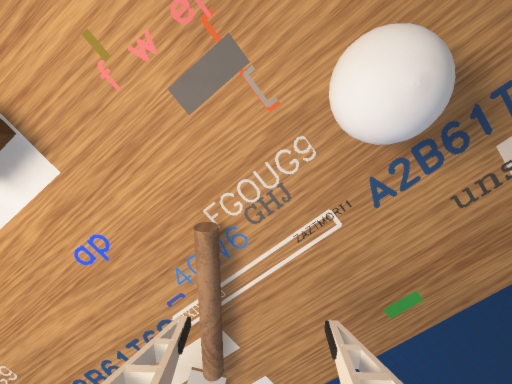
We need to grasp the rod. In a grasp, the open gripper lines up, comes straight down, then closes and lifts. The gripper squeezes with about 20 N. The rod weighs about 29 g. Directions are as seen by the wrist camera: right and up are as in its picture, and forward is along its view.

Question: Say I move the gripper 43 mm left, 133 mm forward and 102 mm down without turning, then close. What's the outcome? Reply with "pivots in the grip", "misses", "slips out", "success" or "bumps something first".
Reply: success

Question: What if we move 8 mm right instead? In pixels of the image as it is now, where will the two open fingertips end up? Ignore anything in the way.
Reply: (208, 320) and (341, 324)

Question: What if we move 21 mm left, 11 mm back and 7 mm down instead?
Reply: (139, 347) and (283, 352)
